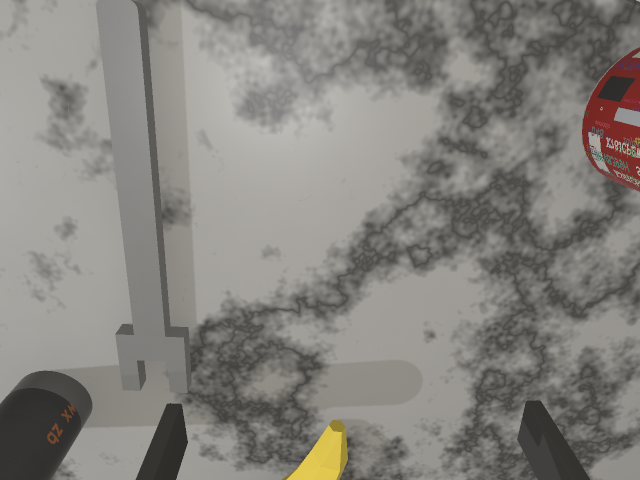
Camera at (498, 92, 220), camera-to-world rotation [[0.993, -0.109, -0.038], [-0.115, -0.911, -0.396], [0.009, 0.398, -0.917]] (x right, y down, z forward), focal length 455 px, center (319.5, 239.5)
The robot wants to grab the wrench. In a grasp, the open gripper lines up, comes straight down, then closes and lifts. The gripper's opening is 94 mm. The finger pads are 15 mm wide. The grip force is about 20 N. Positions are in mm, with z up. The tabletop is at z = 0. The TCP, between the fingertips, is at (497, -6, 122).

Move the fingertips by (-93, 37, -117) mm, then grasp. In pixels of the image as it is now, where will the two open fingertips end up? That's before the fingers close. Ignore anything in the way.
(44, 200) and (235, 199)

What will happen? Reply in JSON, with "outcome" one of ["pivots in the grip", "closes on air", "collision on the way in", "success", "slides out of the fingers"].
{"outcome": "success"}

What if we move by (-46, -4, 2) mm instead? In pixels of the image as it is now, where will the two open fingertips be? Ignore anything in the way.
(28, 453) and (360, 450)

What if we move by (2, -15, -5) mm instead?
(207, 445) and (515, 442)

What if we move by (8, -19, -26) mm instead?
(242, 402) and (510, 400)
